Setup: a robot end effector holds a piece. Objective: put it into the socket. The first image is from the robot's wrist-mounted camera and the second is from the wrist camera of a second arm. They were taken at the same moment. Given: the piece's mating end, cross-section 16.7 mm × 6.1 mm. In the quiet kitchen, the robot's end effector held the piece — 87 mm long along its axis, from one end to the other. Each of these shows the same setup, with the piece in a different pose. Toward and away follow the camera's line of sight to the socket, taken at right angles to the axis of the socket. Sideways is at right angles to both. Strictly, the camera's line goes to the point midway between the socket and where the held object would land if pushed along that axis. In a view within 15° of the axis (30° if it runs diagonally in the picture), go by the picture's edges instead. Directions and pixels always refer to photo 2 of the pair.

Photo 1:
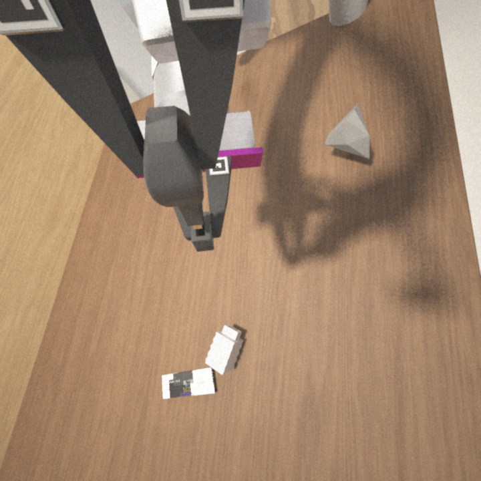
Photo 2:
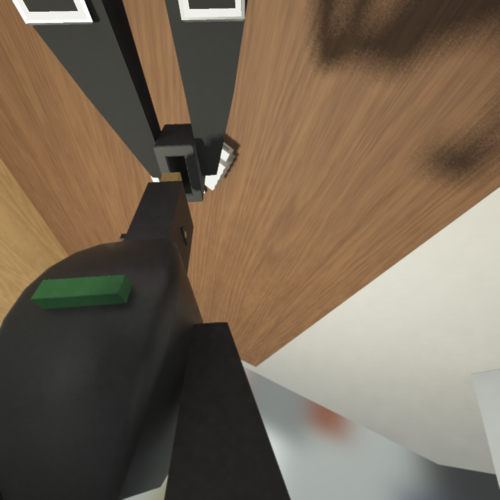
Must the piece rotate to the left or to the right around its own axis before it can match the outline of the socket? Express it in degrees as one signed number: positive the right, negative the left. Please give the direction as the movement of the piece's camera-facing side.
0

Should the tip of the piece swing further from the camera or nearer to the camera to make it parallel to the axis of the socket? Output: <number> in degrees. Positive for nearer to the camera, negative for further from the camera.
0

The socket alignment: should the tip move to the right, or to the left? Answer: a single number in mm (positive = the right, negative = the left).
0.0

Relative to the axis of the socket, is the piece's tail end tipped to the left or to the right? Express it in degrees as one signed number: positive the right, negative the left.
0

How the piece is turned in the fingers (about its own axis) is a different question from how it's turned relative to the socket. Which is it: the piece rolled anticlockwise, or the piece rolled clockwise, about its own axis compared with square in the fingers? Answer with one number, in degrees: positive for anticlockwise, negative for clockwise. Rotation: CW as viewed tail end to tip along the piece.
0

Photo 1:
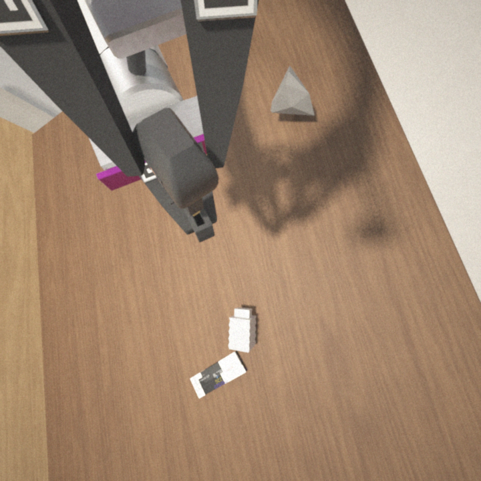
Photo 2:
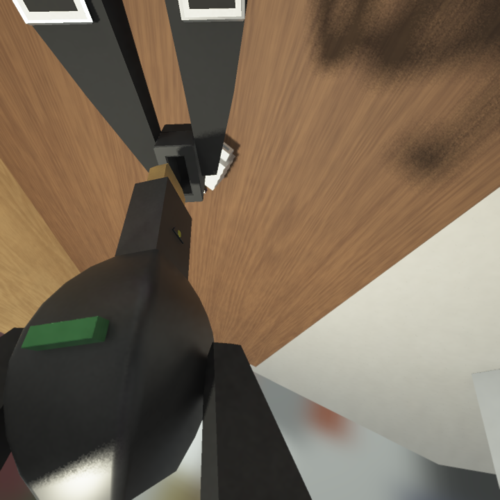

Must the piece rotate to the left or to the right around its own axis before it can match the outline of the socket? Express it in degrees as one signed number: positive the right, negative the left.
10

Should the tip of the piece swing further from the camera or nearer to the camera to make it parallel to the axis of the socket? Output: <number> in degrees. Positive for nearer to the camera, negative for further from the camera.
-8

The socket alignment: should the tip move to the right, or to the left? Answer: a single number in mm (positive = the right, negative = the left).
3.7

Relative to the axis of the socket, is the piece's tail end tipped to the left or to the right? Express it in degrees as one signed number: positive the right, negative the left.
5

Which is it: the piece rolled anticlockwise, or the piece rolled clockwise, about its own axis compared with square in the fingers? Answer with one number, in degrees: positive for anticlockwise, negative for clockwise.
30

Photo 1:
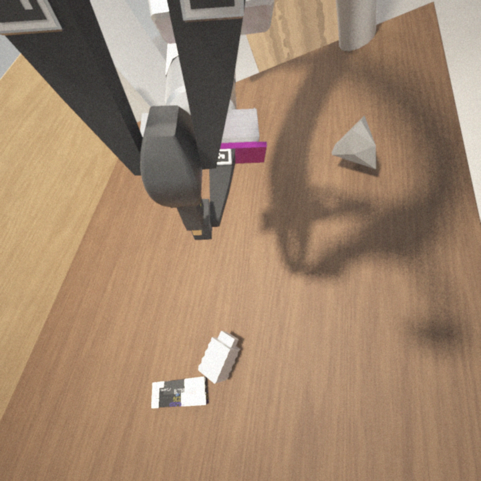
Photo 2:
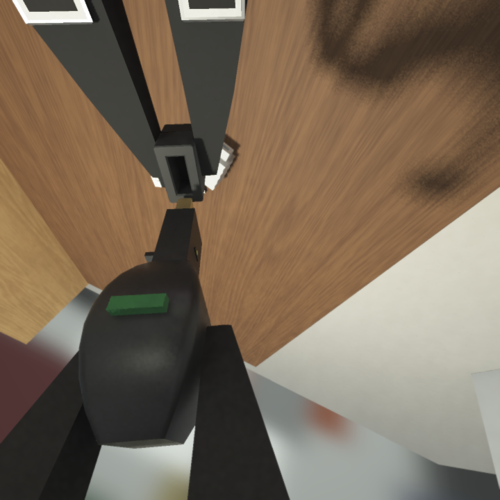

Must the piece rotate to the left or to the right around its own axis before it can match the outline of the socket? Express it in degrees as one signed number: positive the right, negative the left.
-1

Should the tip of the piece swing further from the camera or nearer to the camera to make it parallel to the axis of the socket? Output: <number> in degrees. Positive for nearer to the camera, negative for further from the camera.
0

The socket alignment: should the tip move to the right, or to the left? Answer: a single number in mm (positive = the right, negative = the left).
-6.5

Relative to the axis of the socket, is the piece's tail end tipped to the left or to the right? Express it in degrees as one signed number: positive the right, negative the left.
0

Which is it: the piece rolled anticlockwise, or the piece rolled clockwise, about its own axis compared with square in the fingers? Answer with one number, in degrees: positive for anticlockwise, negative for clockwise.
-4

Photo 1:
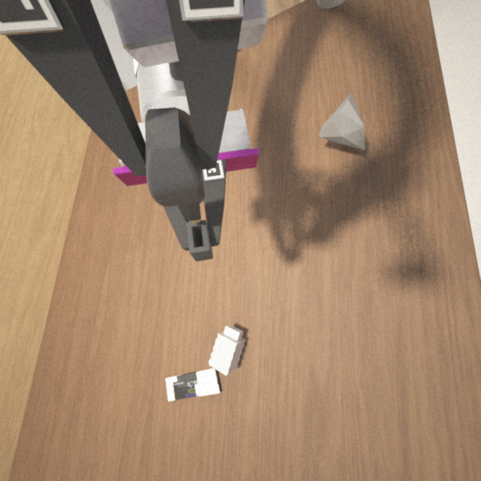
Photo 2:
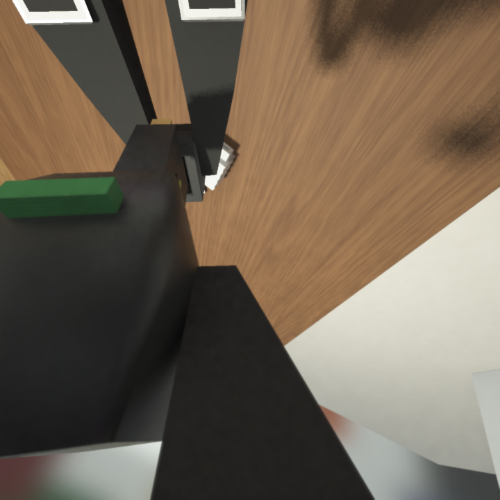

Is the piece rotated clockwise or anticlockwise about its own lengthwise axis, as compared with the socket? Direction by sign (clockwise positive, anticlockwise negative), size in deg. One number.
2

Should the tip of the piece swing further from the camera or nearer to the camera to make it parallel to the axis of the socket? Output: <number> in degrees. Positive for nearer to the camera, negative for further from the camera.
-2

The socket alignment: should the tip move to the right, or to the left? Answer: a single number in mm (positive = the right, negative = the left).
7.9

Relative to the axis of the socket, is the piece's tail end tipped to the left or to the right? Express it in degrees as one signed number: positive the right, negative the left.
3

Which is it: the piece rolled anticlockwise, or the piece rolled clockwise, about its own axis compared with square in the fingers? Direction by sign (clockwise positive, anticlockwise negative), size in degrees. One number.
-1

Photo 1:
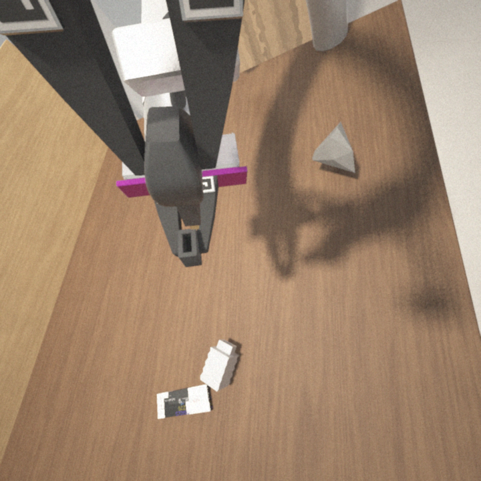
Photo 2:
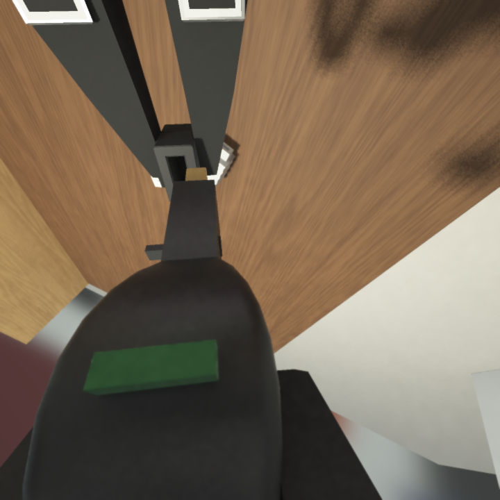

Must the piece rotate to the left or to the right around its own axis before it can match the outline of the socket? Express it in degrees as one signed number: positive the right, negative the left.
-1

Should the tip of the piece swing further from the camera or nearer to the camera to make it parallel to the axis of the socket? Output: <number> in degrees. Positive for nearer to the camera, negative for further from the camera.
-2

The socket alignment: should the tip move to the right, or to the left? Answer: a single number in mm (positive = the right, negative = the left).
-7.8

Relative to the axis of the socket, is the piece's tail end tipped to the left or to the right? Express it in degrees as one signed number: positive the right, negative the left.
3

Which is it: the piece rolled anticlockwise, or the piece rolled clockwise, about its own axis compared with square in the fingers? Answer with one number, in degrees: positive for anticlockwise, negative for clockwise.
0

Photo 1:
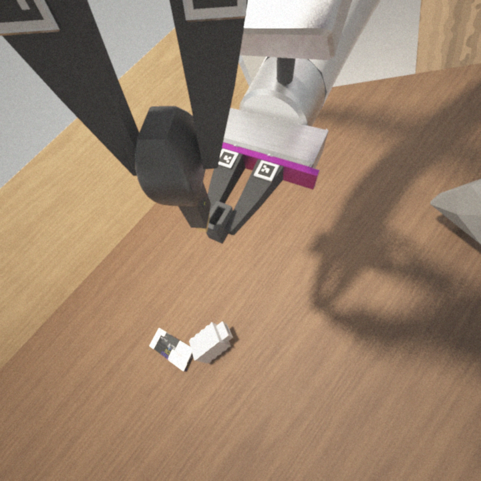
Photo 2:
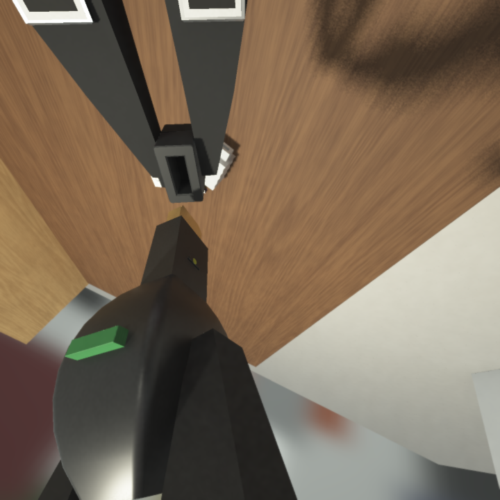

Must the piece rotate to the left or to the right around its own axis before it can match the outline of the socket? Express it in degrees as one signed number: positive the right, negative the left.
21

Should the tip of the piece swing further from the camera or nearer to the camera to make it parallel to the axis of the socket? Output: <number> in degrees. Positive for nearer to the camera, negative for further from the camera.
1

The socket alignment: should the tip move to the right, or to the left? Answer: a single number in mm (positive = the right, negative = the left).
-6.1

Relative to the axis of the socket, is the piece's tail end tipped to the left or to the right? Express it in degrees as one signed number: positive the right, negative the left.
1

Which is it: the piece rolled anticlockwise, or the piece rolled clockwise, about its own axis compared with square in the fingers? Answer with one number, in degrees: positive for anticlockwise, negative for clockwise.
-13
